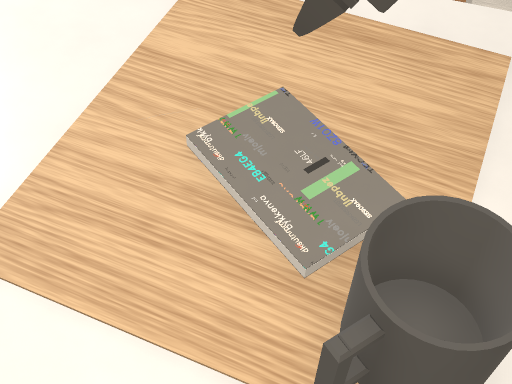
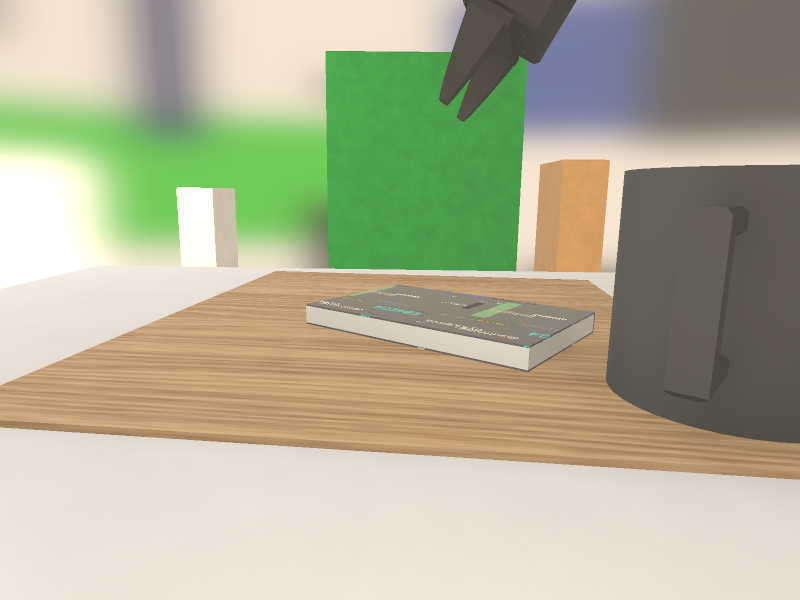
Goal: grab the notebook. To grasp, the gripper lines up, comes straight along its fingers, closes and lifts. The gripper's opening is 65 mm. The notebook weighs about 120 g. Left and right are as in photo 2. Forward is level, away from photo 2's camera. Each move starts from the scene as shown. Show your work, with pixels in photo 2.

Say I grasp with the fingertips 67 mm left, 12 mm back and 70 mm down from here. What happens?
Open fingertips: (319, 233) and (357, 226)
Their height above the table: 54 mm
Way in: clear.
Between the pads: nothing. They close 82 mm to the side of it.
Answer: The fingers miss it, and close on air.

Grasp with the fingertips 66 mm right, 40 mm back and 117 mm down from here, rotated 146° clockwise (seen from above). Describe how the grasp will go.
Open fingertips: (534, 307) and (607, 332)
Their height above the table: 7 mm
Way in: clear.
The fingers overlap it by 7 mm from their tips.
They meet a corner or a slope.
That's too steep for friction to hold.
Answer: It slips out of the fingers as they lift.

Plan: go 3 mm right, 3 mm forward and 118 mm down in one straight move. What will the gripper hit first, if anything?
Path of the gripper's tip: (452, 112) to (450, 303)
Height above the table: 124 mm to 6 mm
After 112 mm, a finger hits the notebook at (444, 305).
Answer: The notebook
